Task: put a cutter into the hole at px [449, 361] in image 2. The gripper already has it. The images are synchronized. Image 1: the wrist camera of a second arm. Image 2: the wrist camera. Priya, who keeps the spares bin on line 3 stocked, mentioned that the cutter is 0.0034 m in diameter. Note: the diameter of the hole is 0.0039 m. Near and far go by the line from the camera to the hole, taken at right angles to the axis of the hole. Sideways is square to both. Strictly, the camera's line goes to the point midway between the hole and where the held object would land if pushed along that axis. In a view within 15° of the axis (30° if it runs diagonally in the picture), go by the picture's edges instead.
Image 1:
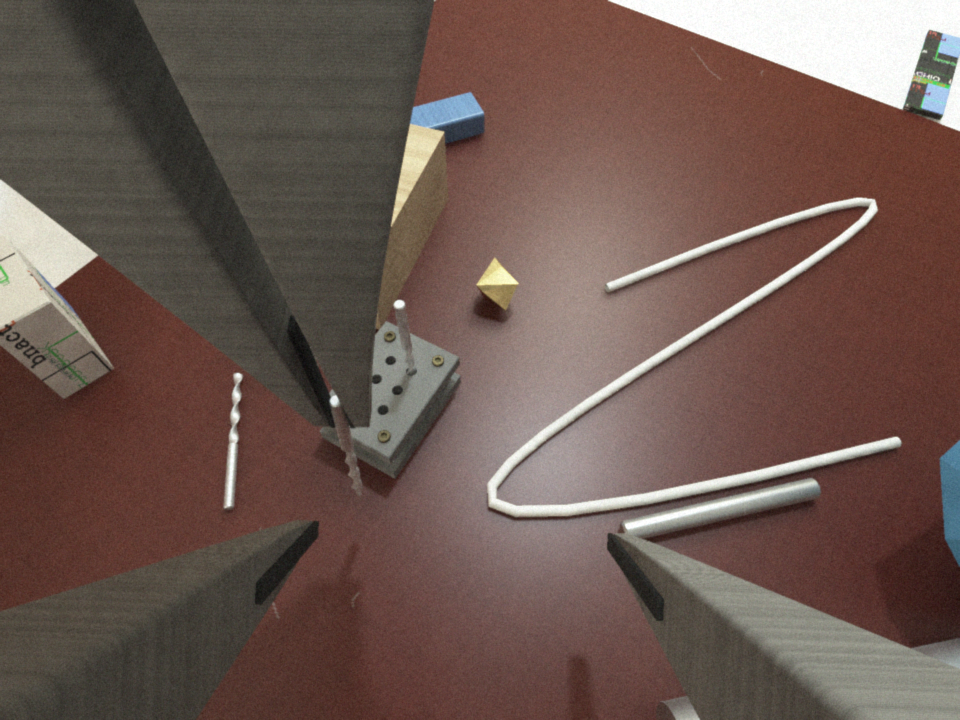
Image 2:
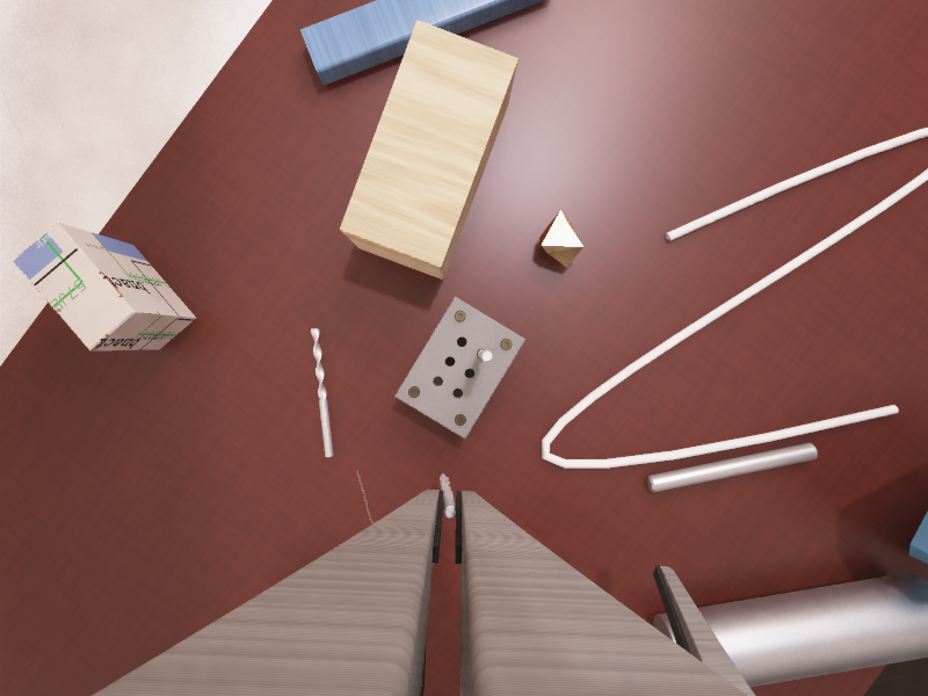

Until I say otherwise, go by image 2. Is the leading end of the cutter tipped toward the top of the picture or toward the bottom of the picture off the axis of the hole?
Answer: Down
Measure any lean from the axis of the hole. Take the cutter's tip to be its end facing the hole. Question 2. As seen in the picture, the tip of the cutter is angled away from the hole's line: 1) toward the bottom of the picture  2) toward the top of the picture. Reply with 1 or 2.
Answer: 1
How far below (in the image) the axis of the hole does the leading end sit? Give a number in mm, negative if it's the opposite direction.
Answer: +42.8
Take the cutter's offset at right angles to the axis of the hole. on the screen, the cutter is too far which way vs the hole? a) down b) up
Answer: a
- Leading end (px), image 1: (358, 491)
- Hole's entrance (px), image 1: (376, 379)
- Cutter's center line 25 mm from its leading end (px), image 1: (349, 453)
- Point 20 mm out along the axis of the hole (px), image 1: (367, 348)
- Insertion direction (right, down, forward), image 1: [0.00, 0.52, 0.85]
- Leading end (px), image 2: (444, 477)
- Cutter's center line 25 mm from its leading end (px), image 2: (446, 491)
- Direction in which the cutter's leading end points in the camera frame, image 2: [-0.07, 0.06, 1.00]
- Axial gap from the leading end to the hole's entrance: 6.1 mm
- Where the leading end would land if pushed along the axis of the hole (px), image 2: (444, 473)
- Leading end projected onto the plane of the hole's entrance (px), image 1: (361, 497)
